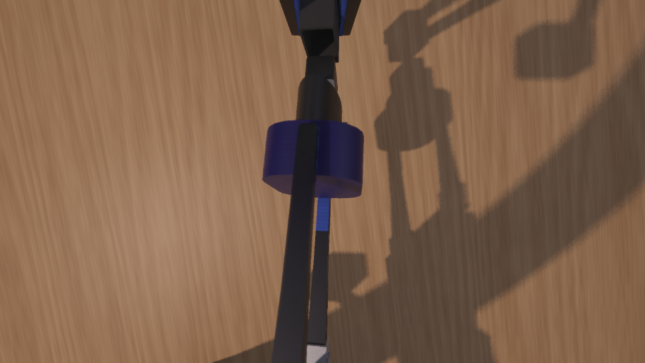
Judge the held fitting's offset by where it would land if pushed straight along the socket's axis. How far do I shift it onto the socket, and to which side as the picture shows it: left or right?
1.5 mm to the left

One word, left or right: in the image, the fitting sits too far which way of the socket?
right

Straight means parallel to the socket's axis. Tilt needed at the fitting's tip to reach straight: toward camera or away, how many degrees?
Toward, 6°

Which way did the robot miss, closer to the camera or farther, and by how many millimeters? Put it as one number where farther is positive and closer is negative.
+6.8 mm

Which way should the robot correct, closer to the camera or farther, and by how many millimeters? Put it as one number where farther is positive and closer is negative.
-6.8 mm

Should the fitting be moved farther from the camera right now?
No

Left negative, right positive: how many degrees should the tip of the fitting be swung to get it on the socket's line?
-3°
